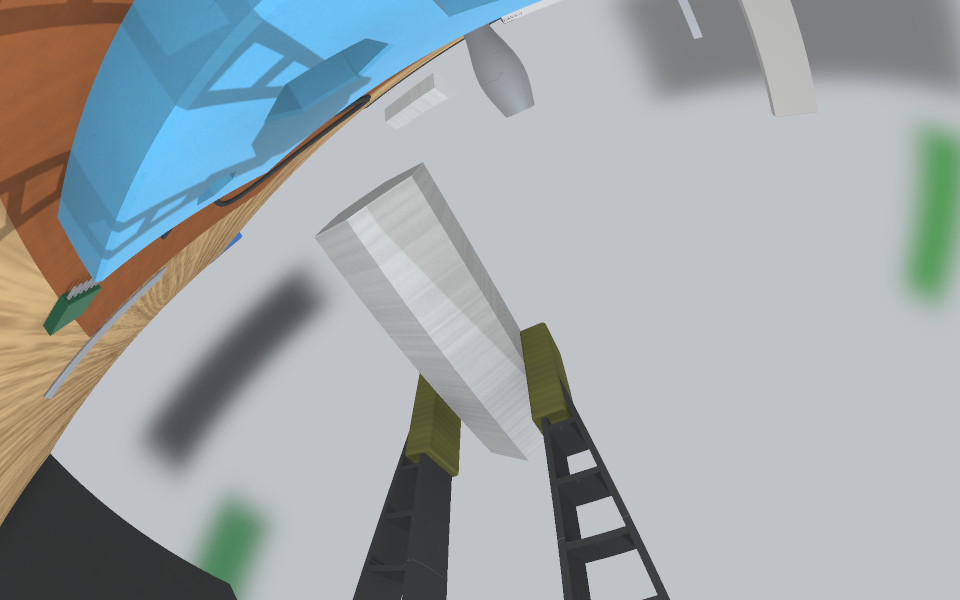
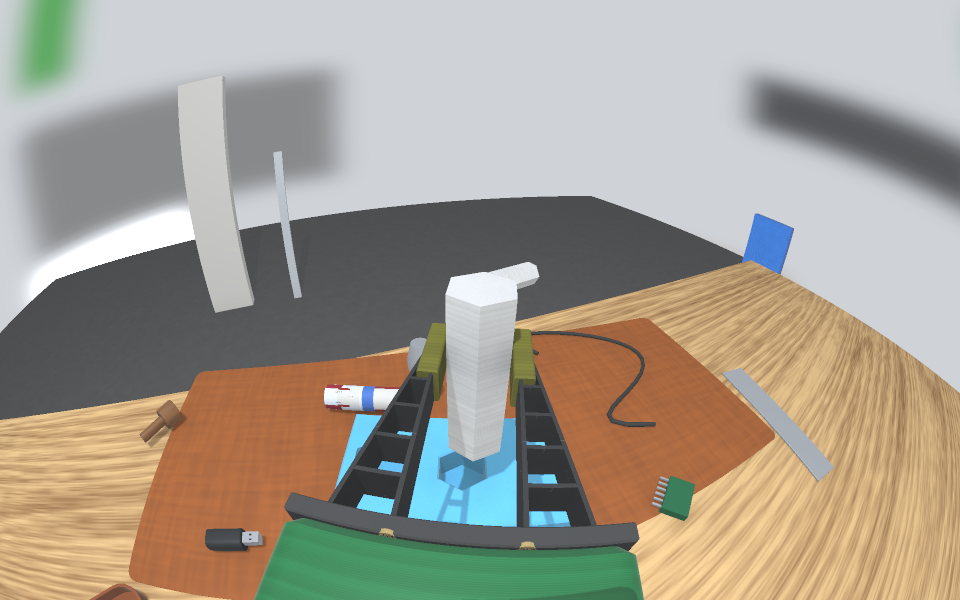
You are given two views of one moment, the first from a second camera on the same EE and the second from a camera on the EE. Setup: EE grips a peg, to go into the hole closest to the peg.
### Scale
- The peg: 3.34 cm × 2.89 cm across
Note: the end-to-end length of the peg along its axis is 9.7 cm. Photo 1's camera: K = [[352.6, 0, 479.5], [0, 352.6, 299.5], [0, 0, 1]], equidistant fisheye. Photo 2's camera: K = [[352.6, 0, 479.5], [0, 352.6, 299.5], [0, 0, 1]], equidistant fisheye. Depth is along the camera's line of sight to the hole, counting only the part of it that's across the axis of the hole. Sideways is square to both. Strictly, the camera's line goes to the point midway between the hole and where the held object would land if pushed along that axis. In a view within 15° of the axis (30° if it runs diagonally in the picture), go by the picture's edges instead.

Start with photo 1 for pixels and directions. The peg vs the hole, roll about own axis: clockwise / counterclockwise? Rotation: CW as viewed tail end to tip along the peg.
clockwise
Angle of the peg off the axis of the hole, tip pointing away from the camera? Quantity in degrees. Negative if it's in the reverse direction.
0
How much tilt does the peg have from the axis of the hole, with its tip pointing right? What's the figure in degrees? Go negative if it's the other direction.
0
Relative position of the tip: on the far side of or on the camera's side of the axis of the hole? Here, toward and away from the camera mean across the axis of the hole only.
far side
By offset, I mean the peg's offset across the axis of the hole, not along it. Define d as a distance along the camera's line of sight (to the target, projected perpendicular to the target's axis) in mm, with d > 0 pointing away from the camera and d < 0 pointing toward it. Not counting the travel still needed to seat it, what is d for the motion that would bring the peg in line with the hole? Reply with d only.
-3
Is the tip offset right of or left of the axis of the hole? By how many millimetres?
7 mm left
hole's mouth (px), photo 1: (328, 80)
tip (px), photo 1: (368, 197)
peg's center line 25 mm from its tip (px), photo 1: (420, 275)
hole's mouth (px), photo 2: (462, 467)
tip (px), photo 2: (475, 438)
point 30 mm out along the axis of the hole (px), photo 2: (462, 438)
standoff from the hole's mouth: 30 mm
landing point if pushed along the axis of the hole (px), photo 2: (473, 467)
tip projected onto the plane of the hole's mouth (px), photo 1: (306, 98)
